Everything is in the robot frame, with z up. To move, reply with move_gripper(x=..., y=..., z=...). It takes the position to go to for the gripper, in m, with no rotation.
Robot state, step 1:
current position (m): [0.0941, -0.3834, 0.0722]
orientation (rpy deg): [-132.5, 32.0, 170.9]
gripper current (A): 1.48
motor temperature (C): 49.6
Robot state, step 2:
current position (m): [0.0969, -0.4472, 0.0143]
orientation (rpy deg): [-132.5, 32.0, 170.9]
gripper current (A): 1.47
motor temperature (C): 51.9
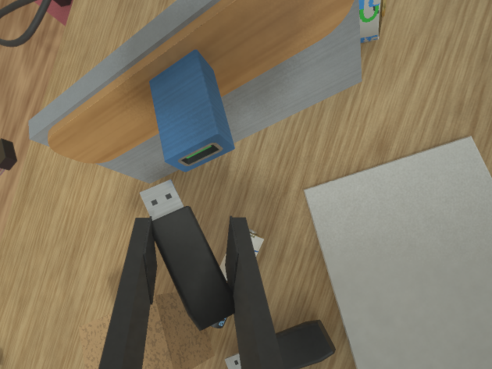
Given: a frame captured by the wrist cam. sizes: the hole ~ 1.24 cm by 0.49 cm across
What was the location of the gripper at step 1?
[0.0941, -0.3834, 0.0722]
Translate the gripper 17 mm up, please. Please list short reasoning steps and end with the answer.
Now at [0.0969, -0.4472, 0.0143]
Move by [0.0000, 0.0000, 0.0170]
x: 0.0969 + 0.0000 = 0.0969
y: -0.4472 + 0.0000 = -0.4472
z: 0.0143 + 0.0170 = 0.0313
=> move_gripper(x=0.0969, y=-0.4472, z=0.0313)
